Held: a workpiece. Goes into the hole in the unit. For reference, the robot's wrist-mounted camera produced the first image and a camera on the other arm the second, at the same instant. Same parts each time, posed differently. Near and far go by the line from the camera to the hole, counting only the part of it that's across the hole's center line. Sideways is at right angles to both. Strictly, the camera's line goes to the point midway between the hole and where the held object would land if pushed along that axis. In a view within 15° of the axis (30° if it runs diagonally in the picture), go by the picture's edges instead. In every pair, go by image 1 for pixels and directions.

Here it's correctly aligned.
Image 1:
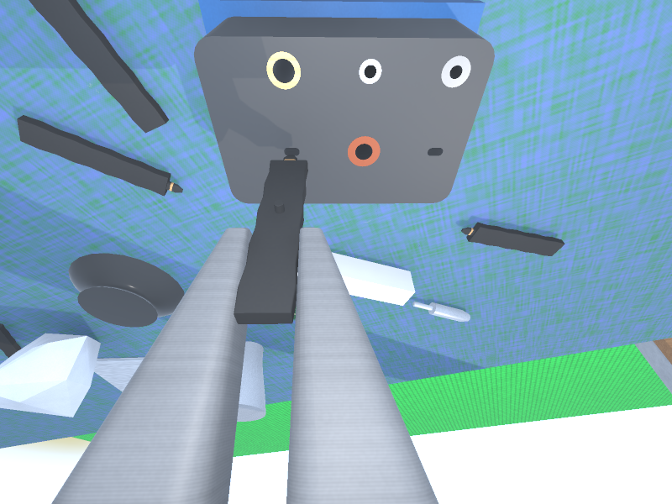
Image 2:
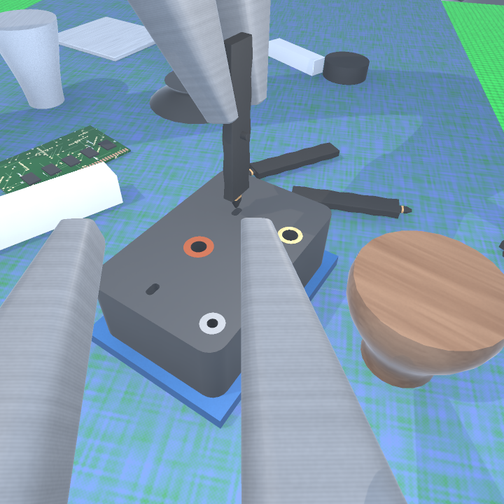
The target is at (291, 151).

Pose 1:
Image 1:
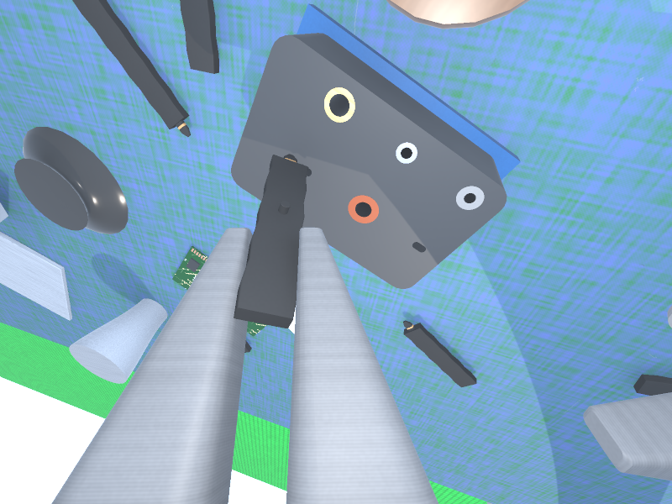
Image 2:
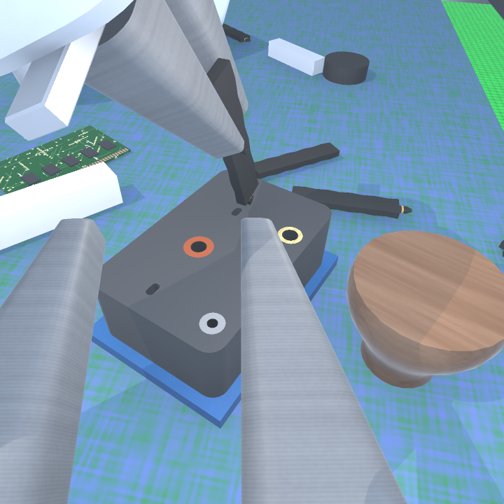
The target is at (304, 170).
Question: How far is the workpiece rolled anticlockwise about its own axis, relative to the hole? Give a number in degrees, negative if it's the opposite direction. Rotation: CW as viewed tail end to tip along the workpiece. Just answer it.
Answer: 6
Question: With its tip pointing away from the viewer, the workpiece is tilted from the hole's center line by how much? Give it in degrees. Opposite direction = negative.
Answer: 6
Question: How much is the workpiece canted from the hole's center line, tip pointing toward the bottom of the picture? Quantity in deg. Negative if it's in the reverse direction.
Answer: -18
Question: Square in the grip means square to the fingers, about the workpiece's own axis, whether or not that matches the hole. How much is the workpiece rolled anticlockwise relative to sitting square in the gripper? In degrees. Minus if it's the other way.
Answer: -22

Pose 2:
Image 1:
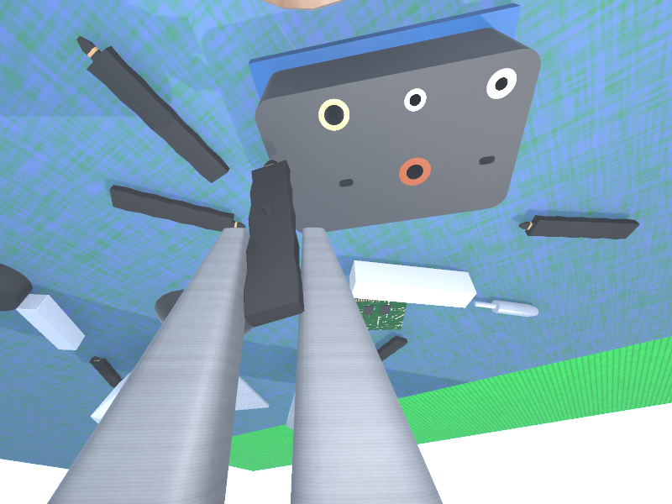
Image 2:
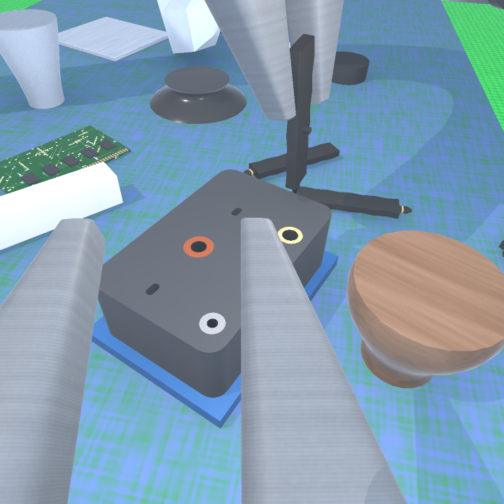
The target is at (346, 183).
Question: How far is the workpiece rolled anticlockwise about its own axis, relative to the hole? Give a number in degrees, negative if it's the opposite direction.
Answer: 4
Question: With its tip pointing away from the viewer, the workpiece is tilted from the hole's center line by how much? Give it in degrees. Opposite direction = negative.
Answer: 3
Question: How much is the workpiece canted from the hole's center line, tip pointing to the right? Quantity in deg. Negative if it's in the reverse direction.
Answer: -8
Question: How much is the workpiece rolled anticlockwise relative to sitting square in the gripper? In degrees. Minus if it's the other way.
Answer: 15
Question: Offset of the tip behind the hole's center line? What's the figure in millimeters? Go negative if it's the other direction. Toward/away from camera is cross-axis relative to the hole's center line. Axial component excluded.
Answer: -6.9

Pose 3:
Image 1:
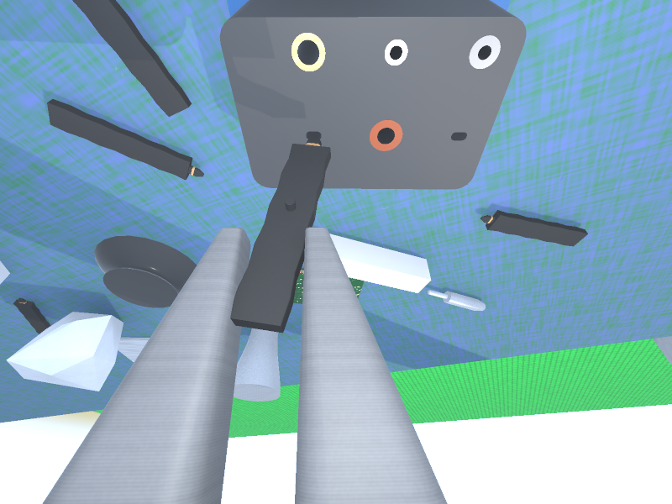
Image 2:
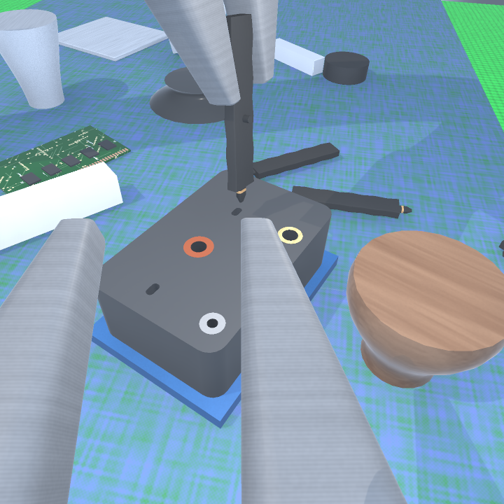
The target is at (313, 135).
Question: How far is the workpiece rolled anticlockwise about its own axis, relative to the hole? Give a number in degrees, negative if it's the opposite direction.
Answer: -1
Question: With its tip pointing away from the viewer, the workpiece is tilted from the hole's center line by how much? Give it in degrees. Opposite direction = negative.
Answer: -9
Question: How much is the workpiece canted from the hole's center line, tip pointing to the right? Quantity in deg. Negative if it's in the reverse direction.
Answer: 6
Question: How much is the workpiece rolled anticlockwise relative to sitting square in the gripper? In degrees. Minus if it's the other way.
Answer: 1
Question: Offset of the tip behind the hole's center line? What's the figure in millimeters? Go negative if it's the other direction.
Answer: -3.8

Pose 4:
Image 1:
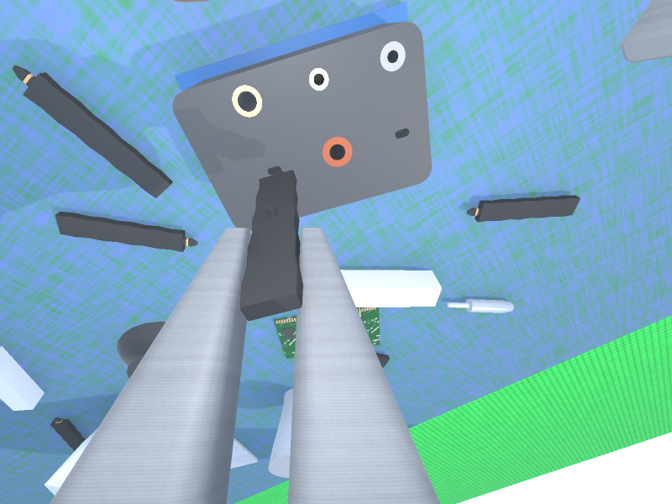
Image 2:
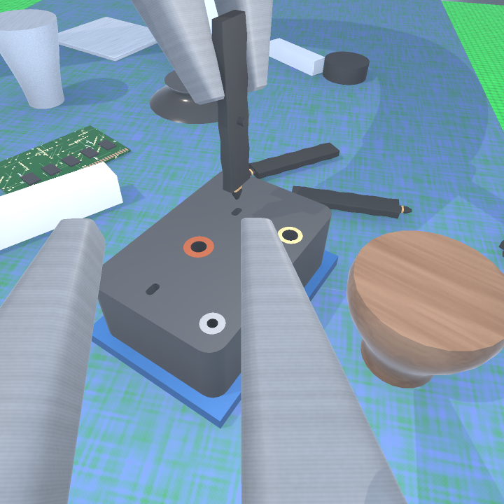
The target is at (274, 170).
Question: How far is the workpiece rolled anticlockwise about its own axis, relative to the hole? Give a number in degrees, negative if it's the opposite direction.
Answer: -1
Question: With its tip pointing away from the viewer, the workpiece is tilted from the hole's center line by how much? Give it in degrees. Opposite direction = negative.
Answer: -2
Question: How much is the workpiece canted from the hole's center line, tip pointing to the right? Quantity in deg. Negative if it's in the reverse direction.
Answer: -2
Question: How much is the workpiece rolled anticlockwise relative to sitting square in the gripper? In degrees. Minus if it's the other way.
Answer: 14
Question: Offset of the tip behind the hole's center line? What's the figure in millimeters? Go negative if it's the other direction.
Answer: -4.0
